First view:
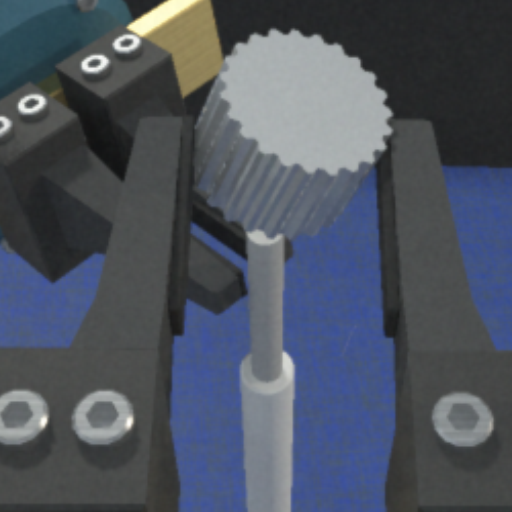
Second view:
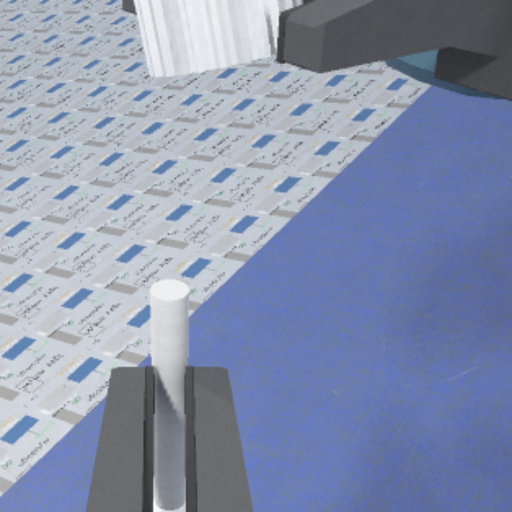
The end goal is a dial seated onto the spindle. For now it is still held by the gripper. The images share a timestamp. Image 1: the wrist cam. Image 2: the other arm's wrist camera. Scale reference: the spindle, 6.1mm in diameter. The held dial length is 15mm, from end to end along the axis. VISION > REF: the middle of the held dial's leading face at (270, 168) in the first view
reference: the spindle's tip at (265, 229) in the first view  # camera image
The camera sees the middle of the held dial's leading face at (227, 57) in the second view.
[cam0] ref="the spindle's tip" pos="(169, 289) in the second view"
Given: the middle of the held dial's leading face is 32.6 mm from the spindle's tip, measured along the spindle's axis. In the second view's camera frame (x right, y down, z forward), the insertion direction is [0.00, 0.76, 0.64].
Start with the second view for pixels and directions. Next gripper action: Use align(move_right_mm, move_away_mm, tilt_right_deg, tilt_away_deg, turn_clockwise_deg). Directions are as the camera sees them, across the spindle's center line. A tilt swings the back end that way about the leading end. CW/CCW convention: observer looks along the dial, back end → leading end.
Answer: align(-8.0, -10.5, 12, -14, 0)
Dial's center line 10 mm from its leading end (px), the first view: (294, 123)
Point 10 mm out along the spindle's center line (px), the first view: (264, 192)
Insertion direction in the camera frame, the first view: [-0.02, 0.60, 0.80]
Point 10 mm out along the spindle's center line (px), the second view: (169, 233)
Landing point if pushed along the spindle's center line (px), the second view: (219, 256)
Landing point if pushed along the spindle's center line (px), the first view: (271, 297)
